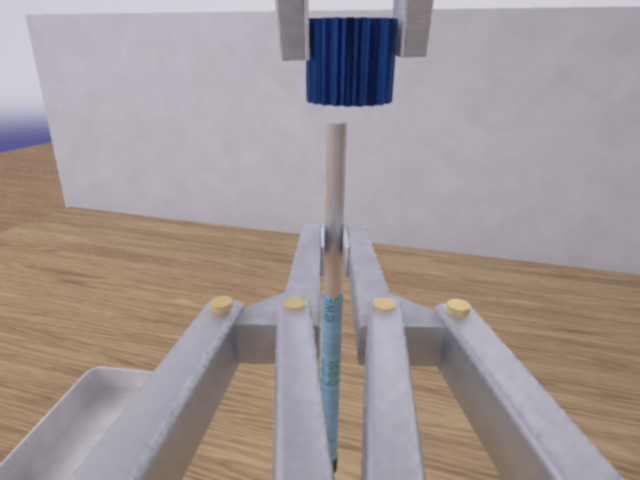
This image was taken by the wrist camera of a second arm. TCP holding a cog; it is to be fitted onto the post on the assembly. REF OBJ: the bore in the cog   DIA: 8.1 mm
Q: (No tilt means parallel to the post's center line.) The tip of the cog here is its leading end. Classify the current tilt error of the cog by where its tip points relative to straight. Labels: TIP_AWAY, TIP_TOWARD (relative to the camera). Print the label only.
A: TIP_TOWARD
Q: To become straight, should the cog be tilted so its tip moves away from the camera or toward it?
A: It should be tilted so its tip moves away from the camera.
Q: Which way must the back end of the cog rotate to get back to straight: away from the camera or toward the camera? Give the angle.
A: Toward the camera, 3°
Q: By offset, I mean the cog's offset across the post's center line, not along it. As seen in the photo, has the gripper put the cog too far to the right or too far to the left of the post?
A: It has put it too far to the right.
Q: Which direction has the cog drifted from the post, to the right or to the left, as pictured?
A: It has drifted to the right.
